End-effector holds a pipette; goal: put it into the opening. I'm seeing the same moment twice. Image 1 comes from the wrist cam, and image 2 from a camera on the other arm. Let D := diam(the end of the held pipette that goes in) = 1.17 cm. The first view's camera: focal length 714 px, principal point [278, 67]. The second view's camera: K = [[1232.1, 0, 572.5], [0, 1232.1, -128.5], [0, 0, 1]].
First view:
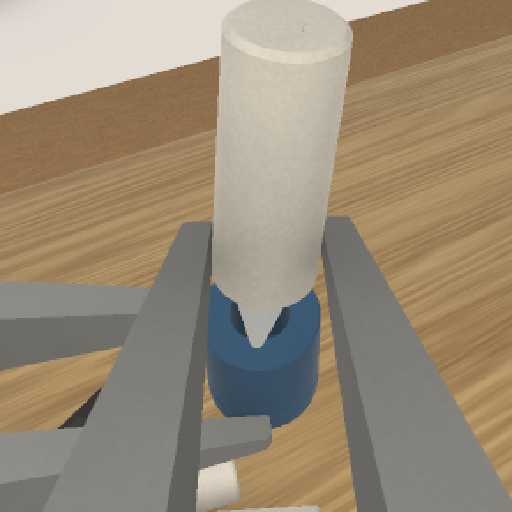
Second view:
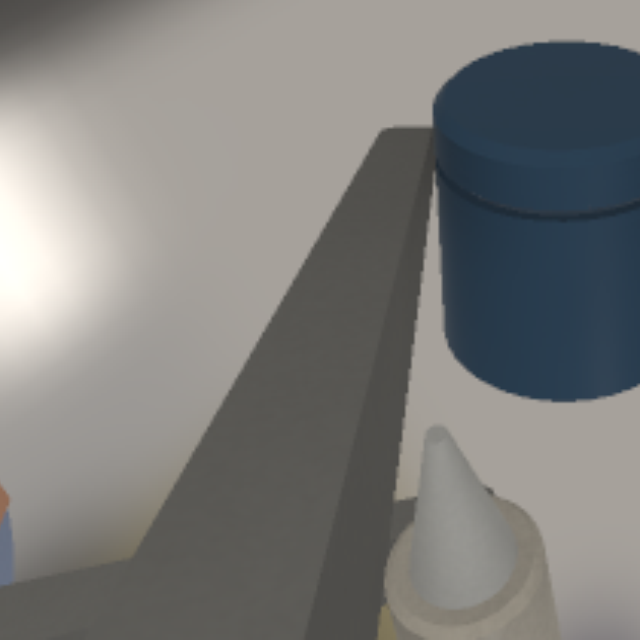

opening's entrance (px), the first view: [260, 312]
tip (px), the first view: [256, 342]
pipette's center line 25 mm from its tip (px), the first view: [266, 239]
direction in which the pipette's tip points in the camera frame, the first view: [-0.08, 0.85, 0.52]
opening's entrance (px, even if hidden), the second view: [567, 319]
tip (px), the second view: [436, 433]
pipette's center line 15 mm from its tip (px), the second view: [459, 538]
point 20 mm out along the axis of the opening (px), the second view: [570, 482]
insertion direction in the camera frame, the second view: [-0.01, -0.96, -0.29]
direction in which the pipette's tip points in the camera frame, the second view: [-0.12, -0.91, -0.39]
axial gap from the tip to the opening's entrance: 11.8 mm
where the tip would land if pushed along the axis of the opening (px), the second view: [430, 334]
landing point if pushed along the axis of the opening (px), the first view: [258, 376]
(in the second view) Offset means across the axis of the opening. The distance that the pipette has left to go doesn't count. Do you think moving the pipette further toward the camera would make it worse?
Yes
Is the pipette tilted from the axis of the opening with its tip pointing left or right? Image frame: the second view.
left
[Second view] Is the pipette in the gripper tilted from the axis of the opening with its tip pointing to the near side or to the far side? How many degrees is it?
near side, 6 degrees
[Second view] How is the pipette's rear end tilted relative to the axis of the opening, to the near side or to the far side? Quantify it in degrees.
far side, 6 degrees
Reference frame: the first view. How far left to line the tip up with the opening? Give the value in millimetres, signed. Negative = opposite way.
-0.9
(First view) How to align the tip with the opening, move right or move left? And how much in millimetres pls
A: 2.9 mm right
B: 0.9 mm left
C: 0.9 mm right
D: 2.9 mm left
C
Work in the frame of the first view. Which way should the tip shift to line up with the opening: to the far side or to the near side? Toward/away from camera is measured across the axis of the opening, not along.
far side
